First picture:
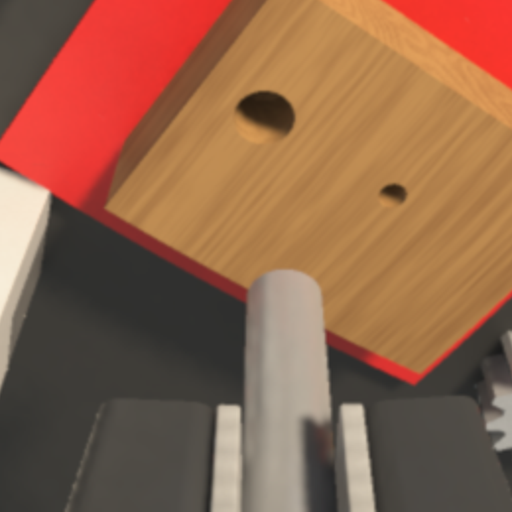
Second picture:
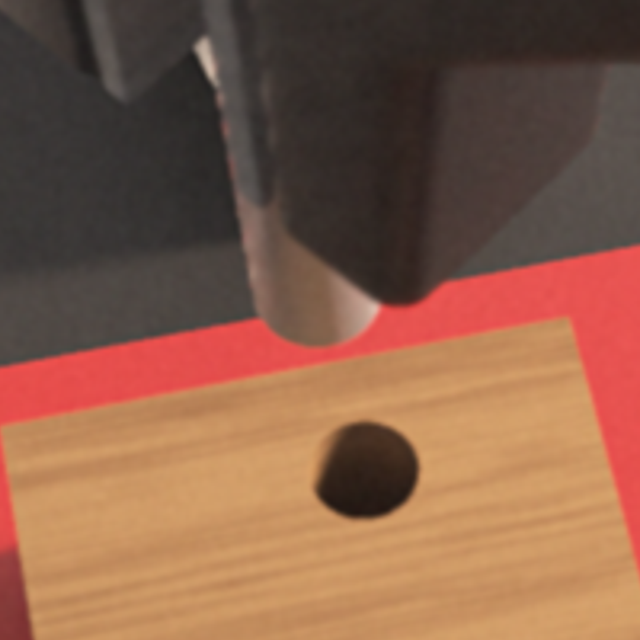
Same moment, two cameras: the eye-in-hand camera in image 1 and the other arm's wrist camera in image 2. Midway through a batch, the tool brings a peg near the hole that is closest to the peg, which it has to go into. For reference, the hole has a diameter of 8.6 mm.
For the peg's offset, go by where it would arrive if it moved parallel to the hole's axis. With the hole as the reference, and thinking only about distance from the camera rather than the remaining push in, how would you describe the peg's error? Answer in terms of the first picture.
Further from the camera than the target
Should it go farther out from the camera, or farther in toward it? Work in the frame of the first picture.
Farther in toward the camera, 4.3 mm.
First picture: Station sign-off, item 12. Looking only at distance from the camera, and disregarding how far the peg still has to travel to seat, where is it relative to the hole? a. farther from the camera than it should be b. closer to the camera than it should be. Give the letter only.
a
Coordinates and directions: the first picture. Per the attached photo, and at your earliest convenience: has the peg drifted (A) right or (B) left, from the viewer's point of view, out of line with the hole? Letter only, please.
A
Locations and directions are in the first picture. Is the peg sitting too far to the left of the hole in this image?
No
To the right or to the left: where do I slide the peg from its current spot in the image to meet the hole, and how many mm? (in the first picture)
To the left, 2.2 mm
